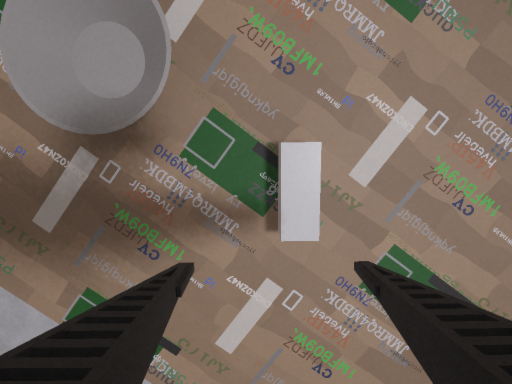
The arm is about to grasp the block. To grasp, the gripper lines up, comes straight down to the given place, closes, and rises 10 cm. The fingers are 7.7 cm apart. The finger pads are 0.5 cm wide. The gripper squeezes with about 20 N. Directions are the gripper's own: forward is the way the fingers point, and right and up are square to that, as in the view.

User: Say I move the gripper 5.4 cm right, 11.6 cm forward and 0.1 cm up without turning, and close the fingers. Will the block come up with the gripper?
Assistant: No.
